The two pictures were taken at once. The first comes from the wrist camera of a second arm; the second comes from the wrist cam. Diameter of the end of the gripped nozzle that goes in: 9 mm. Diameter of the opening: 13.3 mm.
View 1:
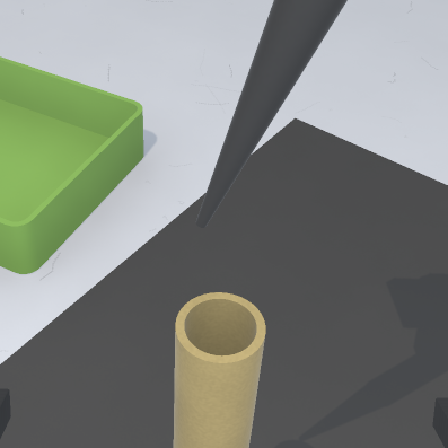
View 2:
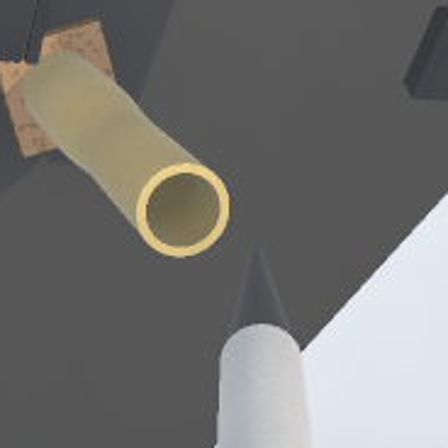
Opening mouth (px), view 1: x=220, y=326
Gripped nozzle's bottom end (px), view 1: x=201, y=223
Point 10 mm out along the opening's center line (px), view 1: x=223, y=289
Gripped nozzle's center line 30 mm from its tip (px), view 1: x=276, y=66
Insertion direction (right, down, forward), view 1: [-0.03, 0.73, 0.68]
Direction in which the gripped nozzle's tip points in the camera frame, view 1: [-0.33, 0.70, 0.63]
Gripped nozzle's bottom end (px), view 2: x=256, y=252
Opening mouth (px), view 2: x=183, y=210
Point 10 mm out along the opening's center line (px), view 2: x=199, y=226
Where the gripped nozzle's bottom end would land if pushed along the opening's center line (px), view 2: x=208, y=208
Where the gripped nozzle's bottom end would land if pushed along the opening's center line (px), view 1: x=196, y=328
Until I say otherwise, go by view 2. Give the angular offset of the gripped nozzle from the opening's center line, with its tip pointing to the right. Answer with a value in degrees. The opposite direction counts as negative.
18
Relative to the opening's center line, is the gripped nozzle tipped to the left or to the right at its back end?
Left
